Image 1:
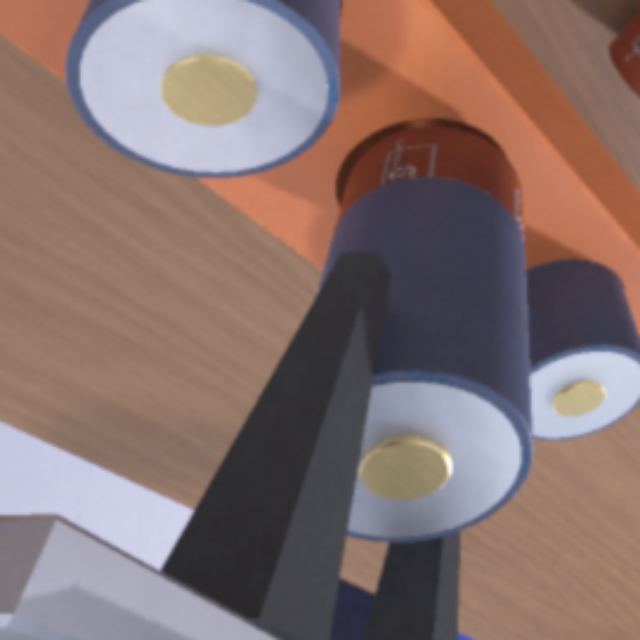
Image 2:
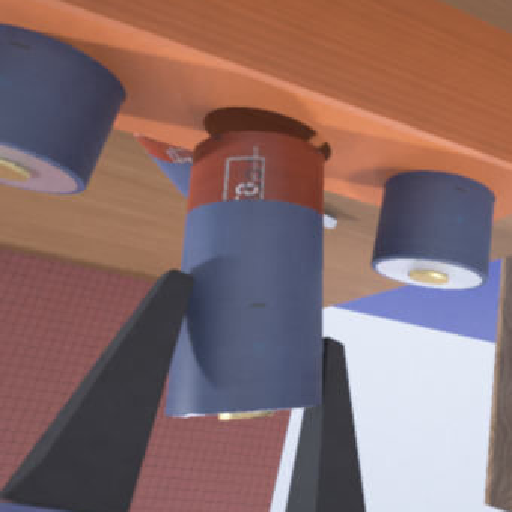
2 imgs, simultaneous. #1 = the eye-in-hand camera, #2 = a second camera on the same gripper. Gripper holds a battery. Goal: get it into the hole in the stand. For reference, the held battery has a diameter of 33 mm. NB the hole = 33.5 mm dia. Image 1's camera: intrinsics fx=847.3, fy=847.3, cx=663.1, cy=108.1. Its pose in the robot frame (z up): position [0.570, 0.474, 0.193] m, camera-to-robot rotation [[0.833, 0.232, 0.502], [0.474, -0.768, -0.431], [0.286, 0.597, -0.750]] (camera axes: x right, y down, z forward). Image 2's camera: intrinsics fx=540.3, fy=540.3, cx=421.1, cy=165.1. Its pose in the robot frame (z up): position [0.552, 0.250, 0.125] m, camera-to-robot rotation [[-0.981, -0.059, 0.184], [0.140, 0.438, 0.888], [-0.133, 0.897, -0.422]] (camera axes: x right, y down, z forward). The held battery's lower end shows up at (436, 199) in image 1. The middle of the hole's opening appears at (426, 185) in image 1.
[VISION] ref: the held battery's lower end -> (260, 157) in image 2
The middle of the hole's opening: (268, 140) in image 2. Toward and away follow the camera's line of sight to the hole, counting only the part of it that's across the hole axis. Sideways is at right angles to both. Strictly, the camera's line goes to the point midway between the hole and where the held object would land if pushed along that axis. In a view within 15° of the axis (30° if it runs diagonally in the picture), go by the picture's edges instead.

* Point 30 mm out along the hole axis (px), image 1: (439, 302)
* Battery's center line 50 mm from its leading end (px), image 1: (413, 399)
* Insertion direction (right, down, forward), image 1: [-0.29, -0.60, 0.75]
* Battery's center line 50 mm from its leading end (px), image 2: (249, 357)
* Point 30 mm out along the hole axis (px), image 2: (237, 249)
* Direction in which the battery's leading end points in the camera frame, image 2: [-0.06, -0.93, 0.37]
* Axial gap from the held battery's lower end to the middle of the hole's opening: 5 mm
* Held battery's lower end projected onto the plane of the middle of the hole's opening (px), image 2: (265, 141)
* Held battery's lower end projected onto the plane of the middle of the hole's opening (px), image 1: (434, 183)
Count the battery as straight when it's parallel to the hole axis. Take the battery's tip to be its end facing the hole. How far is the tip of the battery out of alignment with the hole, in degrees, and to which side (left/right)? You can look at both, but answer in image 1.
7 degrees, right
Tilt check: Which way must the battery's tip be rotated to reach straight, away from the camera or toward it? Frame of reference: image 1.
The tip must be rotated 9° toward the camera.
